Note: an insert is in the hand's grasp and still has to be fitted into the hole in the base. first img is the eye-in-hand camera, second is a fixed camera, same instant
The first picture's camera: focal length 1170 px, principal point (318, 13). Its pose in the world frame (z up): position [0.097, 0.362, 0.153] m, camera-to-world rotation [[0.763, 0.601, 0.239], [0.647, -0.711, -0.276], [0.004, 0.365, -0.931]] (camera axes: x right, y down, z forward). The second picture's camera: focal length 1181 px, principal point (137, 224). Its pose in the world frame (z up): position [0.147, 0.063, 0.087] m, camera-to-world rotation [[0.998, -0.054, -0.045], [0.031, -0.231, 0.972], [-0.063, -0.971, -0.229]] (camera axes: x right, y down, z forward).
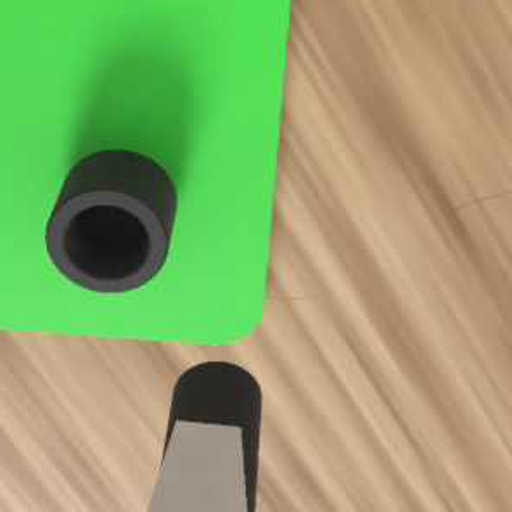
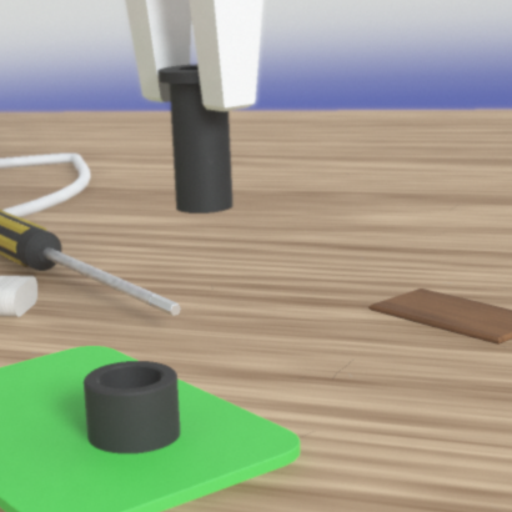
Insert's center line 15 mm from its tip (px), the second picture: (200, 129)
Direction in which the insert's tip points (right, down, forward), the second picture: [0.06, 0.97, 0.23]
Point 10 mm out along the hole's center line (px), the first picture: (94, 283)
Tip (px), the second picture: (204, 207)
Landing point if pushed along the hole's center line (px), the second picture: (212, 355)
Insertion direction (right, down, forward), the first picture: [0.00, -0.36, 0.93]
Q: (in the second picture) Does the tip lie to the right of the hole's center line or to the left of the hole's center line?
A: Right
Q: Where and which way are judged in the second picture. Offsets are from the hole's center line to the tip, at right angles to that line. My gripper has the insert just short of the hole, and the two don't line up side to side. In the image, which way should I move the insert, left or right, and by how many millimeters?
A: Left, 15.9 mm
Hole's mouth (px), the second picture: (130, 376)
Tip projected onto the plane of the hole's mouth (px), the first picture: (233, 260)
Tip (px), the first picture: (217, 397)
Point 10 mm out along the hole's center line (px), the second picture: (126, 325)
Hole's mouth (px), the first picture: (106, 242)
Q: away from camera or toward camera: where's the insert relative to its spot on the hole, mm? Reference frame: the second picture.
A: away from camera, 9.1 mm
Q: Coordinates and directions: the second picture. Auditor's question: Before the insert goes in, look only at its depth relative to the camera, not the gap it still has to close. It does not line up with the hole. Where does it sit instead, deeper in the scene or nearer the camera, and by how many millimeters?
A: Deeper in the scene, 9.1 mm
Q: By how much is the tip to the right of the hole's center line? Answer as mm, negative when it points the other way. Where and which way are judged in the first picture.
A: 18.3
